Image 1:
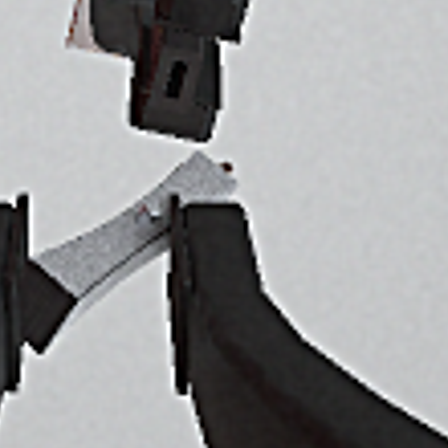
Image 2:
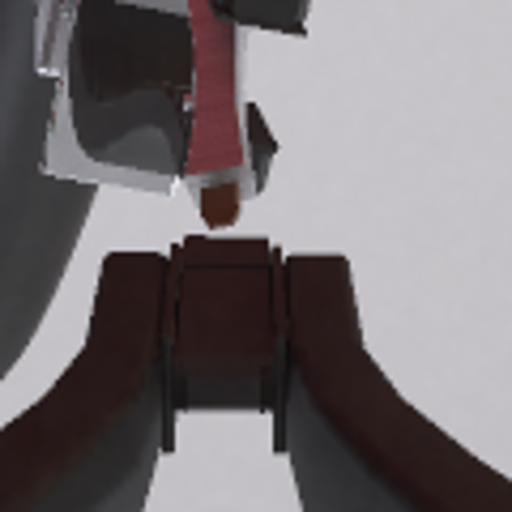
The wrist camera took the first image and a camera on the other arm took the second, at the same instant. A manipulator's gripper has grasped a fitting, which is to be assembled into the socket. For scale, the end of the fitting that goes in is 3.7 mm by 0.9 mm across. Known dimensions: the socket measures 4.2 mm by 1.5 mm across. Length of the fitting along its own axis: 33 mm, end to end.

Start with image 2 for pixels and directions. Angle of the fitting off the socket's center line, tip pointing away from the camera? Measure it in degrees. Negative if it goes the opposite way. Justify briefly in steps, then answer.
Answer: Tip at [220, 225]
30 mm back along its center line: [219, 22]
If it were straight, that would be at [223, 132]
The difference has a component of 117.7 px toward the camera
At about 8.56 px/mm, that's 117.7 / 8.56 = 13.8 mm
Its rear end leans asin(13.8 / 30) = 27° that way, so its tip points away from the camera
So: 27
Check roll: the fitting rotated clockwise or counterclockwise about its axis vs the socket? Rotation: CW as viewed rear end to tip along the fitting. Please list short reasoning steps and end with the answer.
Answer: Across its tip, its midline runs from [209, 228] to [232, 223]
Matched to the socket, that would run from [208, 225] to [233, 225]
So it's rolled about 16° clockwise
So: Clockwise
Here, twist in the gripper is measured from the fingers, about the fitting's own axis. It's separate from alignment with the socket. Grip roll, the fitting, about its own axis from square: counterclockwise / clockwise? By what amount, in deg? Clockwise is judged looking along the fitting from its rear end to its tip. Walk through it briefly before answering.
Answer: Across its tip, its midline runs from [209, 228] to [232, 223]
Square in the fingers, that would run from [208, 223] to [232, 227]
So it's rolled about 31° clockwise
So: 31° clockwise
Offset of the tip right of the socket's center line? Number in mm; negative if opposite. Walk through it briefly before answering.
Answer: Tip at [220, 225], socket at [226, 260]
Gap along the axis ≈ 20.2 mm
Pushed straight in, it lands at [218, 311]
Its miss has a component of 6.1 px left
Scale that way ≈ 11.99 px/mm
Offset = 6.1 / 11.99 = 0.5 mm
So: -0.5
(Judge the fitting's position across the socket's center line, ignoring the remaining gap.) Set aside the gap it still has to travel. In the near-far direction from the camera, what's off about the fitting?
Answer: It's too far from the camera.
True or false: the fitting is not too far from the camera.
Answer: False
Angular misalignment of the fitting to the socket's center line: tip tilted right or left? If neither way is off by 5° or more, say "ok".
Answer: ok
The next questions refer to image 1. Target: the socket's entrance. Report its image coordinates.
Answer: [175, 80]
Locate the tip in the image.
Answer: [224, 174]
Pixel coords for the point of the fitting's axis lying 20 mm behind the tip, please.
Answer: [119, 248]
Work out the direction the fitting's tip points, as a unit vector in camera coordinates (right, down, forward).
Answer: [0.50, -0.13, 0.85]
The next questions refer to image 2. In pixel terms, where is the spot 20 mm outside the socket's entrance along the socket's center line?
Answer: [227, 180]
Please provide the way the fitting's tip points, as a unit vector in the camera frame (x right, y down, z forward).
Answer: [0.00, 0.62, -0.78]
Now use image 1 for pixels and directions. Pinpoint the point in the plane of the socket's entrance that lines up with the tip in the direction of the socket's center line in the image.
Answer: [220, 85]
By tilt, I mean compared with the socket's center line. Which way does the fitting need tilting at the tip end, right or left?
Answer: Left
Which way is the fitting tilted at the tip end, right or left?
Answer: Right
